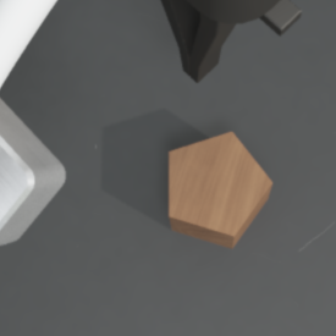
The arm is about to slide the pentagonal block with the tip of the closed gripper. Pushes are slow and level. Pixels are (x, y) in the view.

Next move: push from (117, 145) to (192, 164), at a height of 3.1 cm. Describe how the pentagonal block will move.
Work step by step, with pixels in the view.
In the view, it goes mostly right.
The center of mass is at (215, 191). Projected to the push's height, it's at (215, 185).
The push's line passes above the center of mass.
Pushing right, above the center of mass, turns it clockwise.
Answer: It slides, and turns clockwise by about 15° (seen from above).
